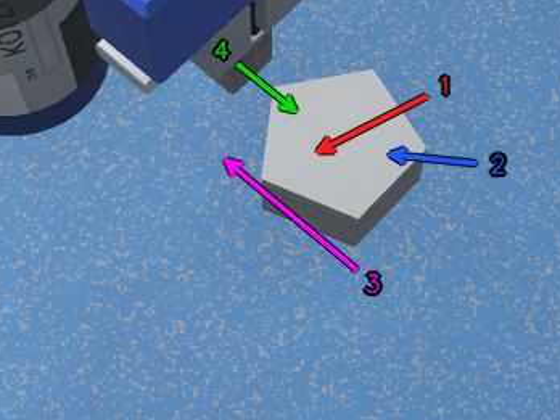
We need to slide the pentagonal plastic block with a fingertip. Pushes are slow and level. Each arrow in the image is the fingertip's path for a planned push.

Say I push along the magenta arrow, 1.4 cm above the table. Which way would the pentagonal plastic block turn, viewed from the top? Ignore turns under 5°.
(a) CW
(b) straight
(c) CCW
a
